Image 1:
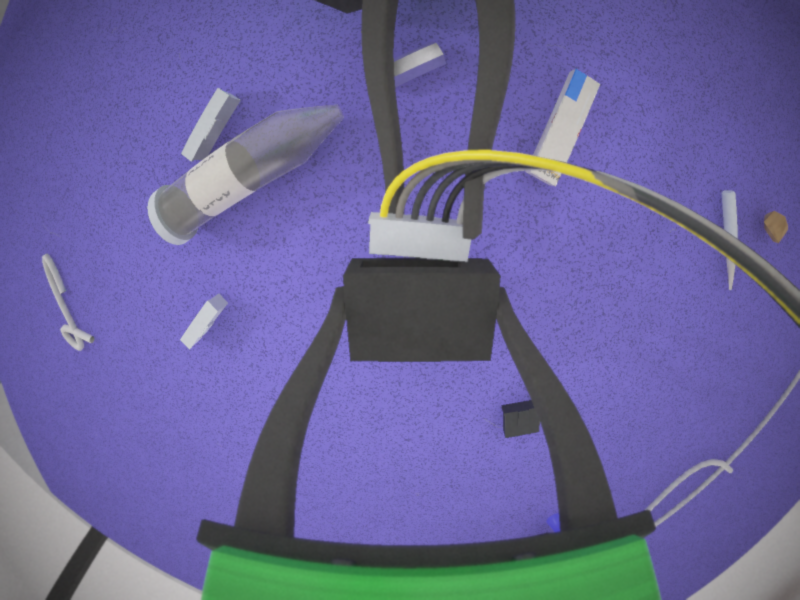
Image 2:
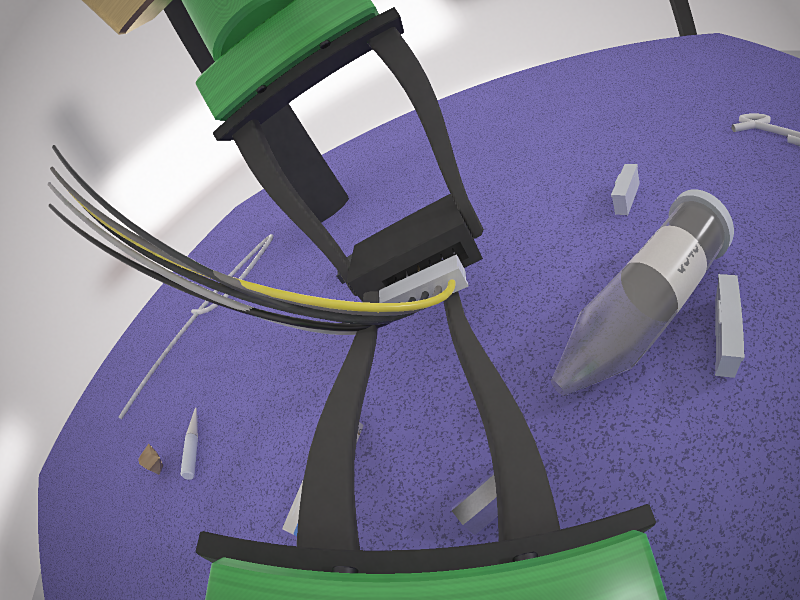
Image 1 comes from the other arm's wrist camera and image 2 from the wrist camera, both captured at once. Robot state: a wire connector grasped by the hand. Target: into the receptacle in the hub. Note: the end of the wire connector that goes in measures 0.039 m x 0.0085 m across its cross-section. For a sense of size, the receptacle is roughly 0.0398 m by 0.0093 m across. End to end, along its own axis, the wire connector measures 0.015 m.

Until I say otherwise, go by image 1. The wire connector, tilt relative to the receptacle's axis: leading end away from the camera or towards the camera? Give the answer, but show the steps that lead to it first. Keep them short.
If it were straight, the wire connector would be seen about 74° from end-on
It's seen about 67° from end-on
Its tail end leans 74 - 67 = 7° towards the camera, so its leading end points away from the camera
Answer: Away
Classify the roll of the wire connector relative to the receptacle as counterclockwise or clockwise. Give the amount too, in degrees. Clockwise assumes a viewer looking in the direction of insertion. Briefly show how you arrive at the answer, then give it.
Across its leading end, its midline runs from (370, 249) to (465, 257)
Matched to the receptacle, that would run from (370, 249) to (465, 258)
So it's rolled about 1° counterclockwise
Answer: Counterclockwise, 1 degree
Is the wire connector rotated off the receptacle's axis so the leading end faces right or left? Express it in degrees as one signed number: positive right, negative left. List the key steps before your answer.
Leading end at (418, 253)
10 mm back along its center line: (420, 230)
If it were straight, that would be at (418, 229)
The difference has a component of 2.4 px right
At about 2.54 px/mm, that's 2.4 / 2.54 = 0.9 mm
Its tail end leans asin(0.9 / 10) = 5° that way, so its leading end points left
Answer: -5
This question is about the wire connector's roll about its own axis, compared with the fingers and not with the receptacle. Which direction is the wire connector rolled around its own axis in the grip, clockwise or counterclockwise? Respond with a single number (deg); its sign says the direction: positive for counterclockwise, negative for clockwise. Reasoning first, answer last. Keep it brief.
Across its leading end, its midline runs from (370, 249) to (465, 257)
Square in the fingers, that would run from (378, 241) to (463, 267)
So it's rolled about 29° counterclockwise
Answer: 29
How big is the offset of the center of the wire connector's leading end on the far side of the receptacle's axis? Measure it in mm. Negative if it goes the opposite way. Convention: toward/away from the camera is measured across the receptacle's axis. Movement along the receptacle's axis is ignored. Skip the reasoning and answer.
2.1
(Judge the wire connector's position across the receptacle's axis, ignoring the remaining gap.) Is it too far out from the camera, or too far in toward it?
Too far out from the camera, 2.1 mm.
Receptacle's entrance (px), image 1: (410, 263)
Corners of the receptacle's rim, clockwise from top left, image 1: (362, 260), (458, 260), (461, 267), (359, 267)
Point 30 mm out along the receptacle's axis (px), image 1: (410, 188)
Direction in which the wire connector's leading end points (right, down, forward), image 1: [-0.09, 0.86, 0.51]
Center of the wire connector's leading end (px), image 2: (421, 280)
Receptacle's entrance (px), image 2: (424, 269)
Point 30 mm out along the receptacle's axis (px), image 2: (430, 309)
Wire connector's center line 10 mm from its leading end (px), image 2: (419, 291)
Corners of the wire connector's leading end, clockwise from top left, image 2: (379, 289), (456, 254), (465, 270), (389, 303)
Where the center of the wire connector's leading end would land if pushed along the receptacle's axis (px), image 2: (420, 276)
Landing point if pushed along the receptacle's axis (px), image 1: (418, 261)
